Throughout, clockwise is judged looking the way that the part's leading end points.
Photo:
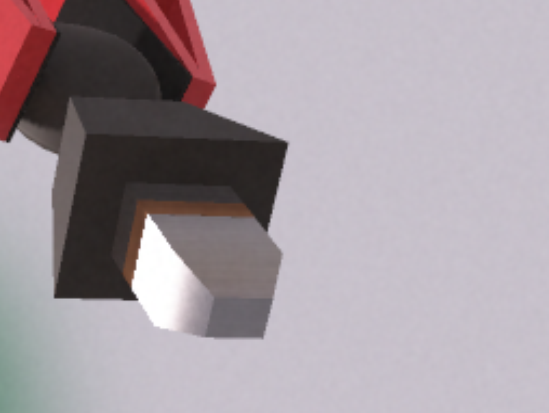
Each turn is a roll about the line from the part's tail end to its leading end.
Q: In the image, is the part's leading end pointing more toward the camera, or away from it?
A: toward
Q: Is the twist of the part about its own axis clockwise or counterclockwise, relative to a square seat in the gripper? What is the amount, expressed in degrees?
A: 15 deg clockwise
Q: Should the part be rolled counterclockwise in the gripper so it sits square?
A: yes
